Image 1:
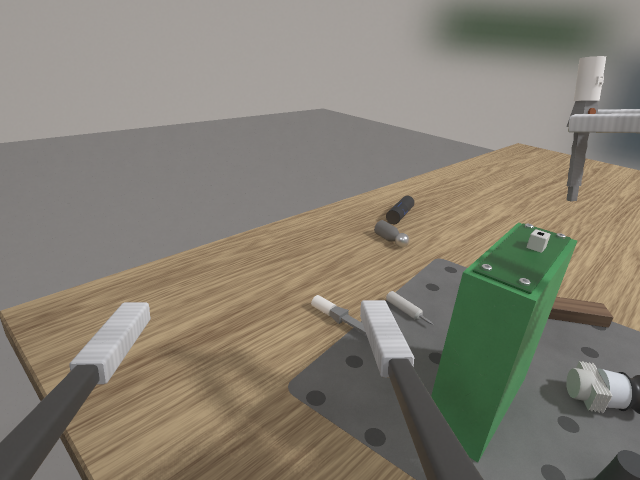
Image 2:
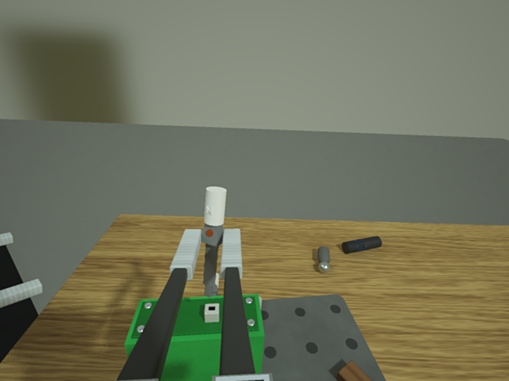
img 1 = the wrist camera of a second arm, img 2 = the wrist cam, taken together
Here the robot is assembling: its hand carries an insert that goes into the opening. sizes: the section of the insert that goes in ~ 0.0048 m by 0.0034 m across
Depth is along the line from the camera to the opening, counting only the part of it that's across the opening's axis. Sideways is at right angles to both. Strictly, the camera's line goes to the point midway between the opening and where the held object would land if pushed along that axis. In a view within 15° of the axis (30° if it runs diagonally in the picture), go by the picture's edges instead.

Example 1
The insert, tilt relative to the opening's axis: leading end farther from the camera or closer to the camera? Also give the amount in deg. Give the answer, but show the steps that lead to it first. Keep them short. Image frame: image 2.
If it were straight, the insert would be seen about 42° from end-on
It's seen about 53° from end-on
Its tail end leans 53 - 42 = 11° farther from the camera, so its leading end points closer to the camera
Answer: closer, 11 degrees
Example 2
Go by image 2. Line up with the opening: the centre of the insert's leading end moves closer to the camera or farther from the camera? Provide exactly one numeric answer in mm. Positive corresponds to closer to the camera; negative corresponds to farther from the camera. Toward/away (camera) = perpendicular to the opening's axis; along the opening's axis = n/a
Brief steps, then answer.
Image 2: leading end at [208, 295], opening at [211, 308]
Image 1: leading end at [571, 200], opening at [540, 233]
Let g be the gap along the axis, d the offset away from image 2's camera, and s the offset to the right in image 2
s ≈ -2.1 mm
In image 2 it looks 8.5 mm out along the axis: 0.64 g + 0.77 d + 0.01 s = 8.5
In image 1 it looks 22.5 mm out along the axis: 0.93 g + 0.02 d + 0.36 s = 22.5
Solving: g = 25.2 mm, d = -9.9 mm
Answer: -9.9
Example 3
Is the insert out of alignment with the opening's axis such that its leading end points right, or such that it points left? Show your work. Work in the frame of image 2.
Leading end at [208, 295]
50 mm back along its center line: [213, 227]
If it were straight, that would be at [205, 235]
The difference has a component of 8.6 px right
At about 1.65 px/mm, that's 8.6 / 1.65 = 5.2 mm
Its tail end leans asin(5.2 / 50) = 6° that way, so its leading end points left
Answer: left
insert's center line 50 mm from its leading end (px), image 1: [585, 108]
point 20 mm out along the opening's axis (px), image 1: [551, 203]
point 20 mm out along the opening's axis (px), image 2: [211, 289]
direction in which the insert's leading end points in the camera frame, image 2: [-0.11, 0.96, 0.27]
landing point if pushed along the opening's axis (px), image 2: [209, 319]
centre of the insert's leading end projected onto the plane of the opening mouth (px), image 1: [557, 239]
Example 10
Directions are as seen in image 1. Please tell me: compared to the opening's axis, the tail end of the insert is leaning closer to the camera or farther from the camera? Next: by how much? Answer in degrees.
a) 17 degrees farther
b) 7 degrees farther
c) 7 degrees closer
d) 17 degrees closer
b
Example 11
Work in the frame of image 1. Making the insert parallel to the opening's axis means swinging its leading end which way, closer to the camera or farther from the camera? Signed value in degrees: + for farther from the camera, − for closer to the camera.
7
